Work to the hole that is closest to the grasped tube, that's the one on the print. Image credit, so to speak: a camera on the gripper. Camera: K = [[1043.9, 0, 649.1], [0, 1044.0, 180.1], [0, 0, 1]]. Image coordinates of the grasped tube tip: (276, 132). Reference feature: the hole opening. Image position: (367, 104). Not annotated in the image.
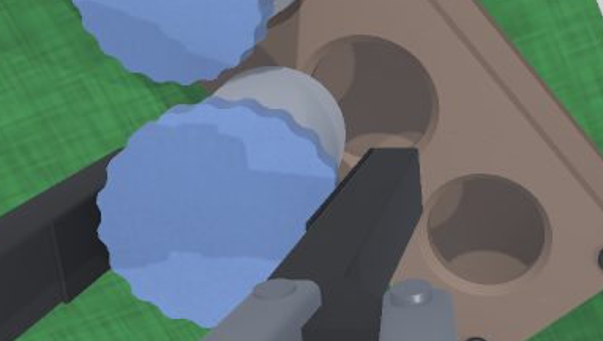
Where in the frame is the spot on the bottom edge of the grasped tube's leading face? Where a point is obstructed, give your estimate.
(283, 190)

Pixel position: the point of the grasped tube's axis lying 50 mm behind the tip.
(238, 195)

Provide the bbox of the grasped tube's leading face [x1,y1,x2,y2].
[212, 72, 338, 190]

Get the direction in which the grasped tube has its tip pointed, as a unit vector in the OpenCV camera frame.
[-0.22, -0.24, 0.94]

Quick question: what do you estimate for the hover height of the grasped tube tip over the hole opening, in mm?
21.5 mm

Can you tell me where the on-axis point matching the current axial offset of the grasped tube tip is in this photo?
(341, 137)

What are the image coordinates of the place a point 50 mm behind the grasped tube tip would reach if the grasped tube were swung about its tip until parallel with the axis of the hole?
(173, 237)

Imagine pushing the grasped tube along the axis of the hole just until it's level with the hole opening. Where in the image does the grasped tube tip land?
(307, 99)

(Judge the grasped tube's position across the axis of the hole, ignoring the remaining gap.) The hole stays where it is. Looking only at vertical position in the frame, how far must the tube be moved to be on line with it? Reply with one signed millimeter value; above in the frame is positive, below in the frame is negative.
-1.1 mm

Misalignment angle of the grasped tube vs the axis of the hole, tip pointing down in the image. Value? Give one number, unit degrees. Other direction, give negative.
8

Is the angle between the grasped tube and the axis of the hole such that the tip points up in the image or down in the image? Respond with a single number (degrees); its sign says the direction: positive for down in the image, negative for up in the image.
8

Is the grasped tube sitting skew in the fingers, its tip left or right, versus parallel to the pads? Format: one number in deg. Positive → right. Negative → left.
-13

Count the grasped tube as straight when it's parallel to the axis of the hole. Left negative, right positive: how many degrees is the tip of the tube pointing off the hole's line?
-13°

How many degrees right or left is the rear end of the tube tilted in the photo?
13° right.
